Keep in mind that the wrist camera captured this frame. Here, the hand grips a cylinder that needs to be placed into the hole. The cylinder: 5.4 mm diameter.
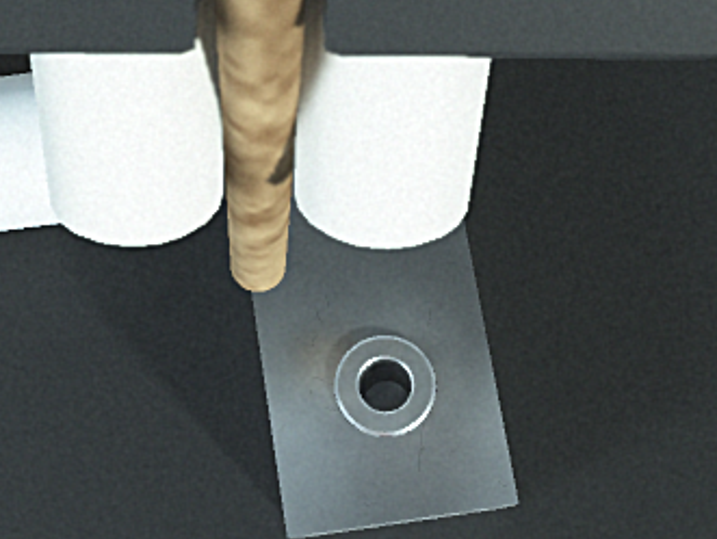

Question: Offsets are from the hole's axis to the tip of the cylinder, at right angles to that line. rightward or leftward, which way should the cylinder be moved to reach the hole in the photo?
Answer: rightward

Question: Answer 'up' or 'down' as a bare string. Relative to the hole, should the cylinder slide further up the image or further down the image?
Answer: down

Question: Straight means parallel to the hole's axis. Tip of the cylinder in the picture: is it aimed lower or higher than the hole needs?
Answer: lower

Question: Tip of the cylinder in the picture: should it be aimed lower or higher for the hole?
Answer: higher

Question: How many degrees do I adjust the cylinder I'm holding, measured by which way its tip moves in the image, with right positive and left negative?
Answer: 7°

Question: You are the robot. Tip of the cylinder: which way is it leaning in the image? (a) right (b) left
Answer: b
